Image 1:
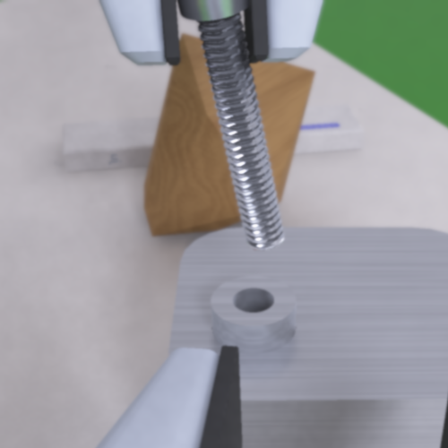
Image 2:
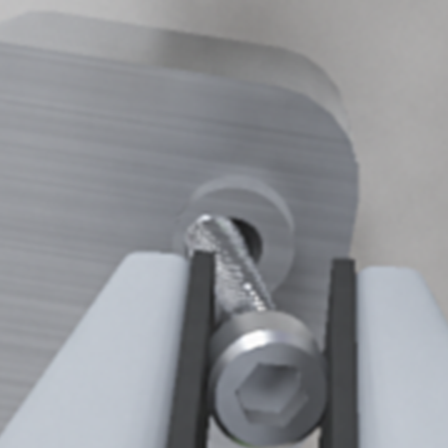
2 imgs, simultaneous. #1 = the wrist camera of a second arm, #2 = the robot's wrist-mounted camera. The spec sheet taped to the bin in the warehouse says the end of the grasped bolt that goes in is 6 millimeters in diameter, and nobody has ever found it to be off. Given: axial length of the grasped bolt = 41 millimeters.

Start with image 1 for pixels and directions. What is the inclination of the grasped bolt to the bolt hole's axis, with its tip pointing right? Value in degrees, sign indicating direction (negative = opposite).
10
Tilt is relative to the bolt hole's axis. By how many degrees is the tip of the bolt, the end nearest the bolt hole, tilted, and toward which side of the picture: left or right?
10° to the right
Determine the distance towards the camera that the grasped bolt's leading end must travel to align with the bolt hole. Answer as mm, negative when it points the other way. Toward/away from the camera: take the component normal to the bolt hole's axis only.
-4.2
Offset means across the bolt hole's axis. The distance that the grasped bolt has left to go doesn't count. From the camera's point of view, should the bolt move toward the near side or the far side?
Toward the far side.
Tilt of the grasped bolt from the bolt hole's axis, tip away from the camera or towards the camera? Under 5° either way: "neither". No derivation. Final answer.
neither
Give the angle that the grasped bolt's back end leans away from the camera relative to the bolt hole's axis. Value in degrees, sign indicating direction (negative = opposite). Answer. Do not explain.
-1
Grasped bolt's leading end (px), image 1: (266, 240)
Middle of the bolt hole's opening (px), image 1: (253, 300)
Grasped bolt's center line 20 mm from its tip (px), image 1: (240, 120)
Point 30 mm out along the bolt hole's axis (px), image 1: (249, 131)
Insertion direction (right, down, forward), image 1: [-0.03, 0.78, 0.63]
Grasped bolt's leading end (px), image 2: (211, 241)
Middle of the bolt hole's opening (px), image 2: (233, 246)
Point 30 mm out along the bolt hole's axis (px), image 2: (217, 335)
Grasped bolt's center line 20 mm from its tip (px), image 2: (235, 303)
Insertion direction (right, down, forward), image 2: [0.04, -0.27, 0.96]
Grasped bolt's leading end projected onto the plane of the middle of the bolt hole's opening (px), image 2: (219, 208)
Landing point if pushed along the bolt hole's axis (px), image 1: (266, 315)
